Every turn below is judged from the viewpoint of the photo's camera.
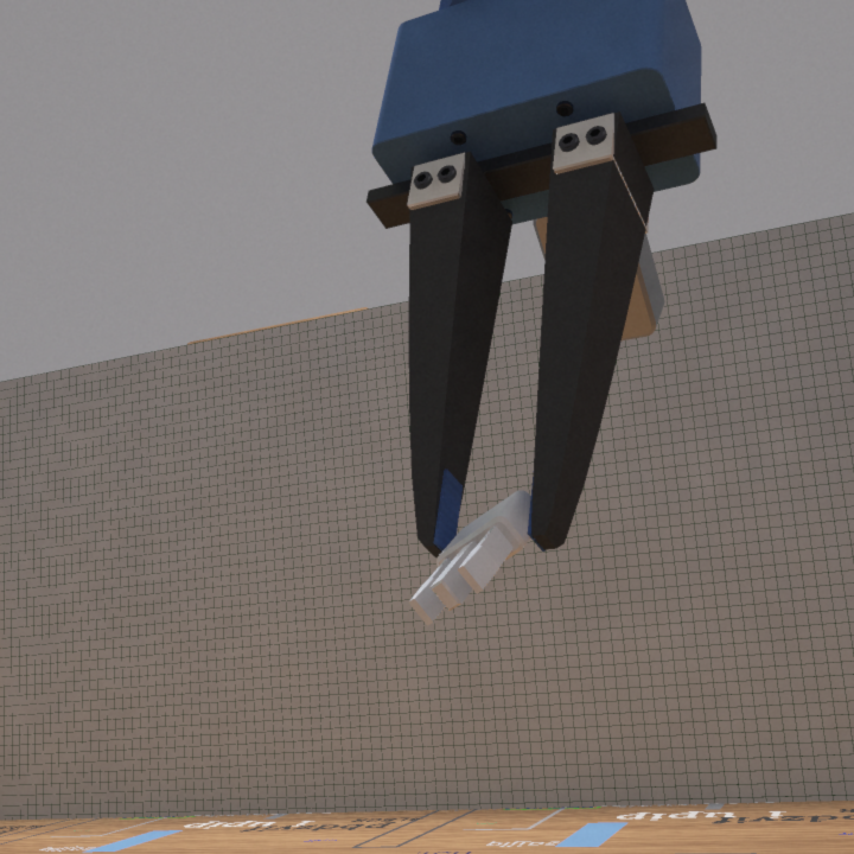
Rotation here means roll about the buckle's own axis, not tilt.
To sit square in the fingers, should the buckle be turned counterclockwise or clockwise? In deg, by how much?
clockwise, 26 deg

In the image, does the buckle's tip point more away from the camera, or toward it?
toward

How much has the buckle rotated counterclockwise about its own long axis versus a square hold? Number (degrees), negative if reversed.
+26
